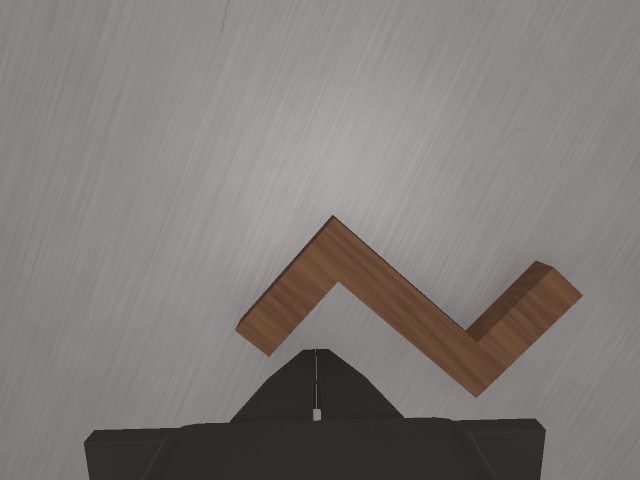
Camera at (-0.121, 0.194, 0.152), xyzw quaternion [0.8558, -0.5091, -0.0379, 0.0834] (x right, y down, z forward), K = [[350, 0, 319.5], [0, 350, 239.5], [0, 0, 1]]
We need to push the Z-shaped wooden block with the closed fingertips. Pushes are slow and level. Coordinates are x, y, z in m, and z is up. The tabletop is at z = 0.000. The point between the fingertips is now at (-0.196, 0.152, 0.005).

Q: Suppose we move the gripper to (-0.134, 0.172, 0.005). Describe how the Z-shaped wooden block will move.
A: It slides, and turns clockwise by about 30° (seen from above).
